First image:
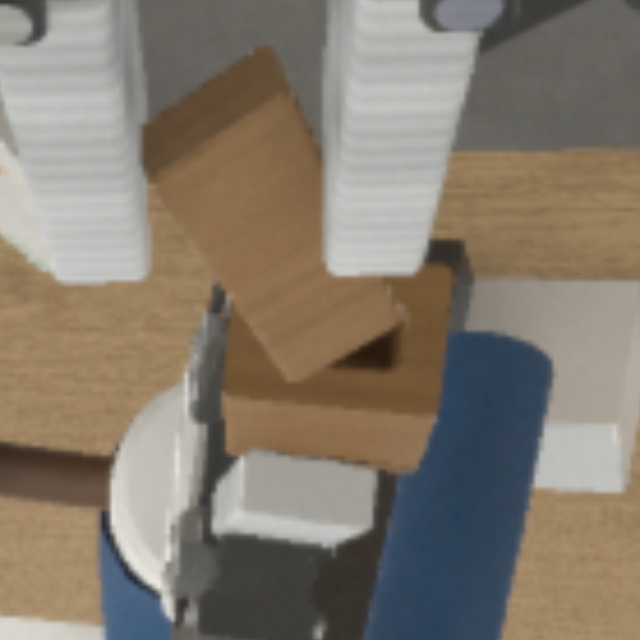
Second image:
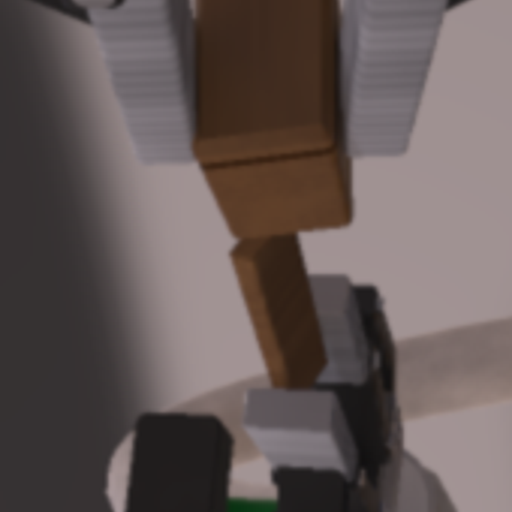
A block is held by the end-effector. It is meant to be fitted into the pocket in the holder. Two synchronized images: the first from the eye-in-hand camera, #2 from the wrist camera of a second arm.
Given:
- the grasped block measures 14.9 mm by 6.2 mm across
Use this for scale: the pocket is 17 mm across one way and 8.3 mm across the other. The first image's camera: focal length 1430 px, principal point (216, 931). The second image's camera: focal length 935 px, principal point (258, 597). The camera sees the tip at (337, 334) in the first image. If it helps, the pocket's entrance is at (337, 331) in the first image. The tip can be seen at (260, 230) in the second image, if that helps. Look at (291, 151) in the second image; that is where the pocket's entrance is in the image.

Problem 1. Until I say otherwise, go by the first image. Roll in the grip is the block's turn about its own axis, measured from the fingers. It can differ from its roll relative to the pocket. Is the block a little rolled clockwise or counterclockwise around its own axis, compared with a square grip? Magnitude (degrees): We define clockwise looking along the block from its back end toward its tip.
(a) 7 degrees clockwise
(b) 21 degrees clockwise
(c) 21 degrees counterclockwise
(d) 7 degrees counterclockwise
c

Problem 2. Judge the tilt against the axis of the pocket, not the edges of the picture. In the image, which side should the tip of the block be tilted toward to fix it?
Left
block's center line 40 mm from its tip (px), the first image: (219, 133)

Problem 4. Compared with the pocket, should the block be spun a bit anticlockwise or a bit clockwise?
clockwise
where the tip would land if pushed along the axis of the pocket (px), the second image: (232, 161)
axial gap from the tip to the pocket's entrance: 22.0 mm
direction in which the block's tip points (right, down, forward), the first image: [0.35, 0.07, 0.93]
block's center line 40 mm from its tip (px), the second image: (299, 371)
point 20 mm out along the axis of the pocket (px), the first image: (348, 259)
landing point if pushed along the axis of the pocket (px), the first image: (327, 405)

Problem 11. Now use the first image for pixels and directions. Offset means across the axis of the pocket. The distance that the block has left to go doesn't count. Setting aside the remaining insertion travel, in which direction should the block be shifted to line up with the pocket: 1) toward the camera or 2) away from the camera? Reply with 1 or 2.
2

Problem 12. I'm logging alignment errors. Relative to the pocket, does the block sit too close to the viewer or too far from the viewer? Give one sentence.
It sits too close to the viewer.
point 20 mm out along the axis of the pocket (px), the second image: (310, 217)
